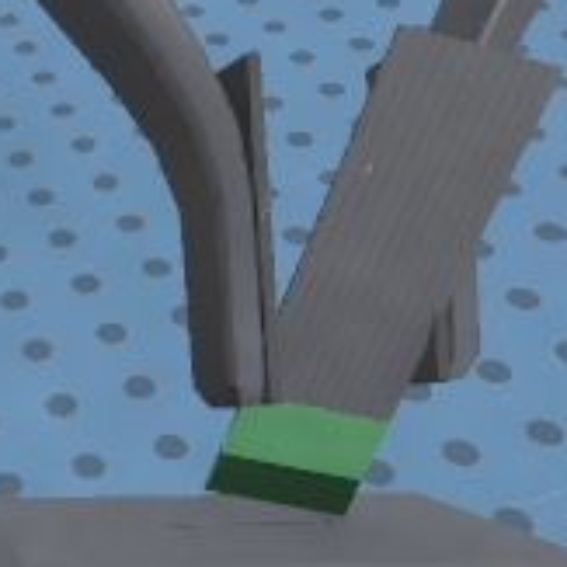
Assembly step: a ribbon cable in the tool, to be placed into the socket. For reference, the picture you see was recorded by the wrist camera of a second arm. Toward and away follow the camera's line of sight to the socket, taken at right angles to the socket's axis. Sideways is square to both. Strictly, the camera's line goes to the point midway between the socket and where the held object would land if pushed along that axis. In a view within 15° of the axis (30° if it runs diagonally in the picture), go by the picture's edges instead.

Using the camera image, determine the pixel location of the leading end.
[274, 502]
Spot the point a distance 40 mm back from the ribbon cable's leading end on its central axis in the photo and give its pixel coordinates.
[475, 61]
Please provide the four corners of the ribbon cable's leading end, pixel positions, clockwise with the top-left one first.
[203, 487], [340, 513], [343, 516], [206, 490]
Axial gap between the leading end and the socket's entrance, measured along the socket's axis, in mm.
1.9 mm
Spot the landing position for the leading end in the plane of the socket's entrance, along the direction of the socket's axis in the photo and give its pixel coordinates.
[273, 520]
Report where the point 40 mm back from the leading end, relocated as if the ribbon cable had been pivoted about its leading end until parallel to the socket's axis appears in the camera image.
[305, 60]
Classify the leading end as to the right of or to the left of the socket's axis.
right
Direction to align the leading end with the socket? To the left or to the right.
left
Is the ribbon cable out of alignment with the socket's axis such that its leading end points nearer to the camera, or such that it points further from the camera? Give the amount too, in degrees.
further, 8°
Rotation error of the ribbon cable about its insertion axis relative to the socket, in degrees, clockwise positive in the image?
-6
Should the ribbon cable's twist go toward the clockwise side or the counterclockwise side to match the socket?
clockwise
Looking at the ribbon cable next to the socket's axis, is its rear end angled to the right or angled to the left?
right
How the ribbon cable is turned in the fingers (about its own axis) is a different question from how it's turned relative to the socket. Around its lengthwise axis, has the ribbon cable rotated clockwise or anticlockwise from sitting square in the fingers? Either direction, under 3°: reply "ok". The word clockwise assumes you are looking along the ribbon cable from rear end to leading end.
clockwise
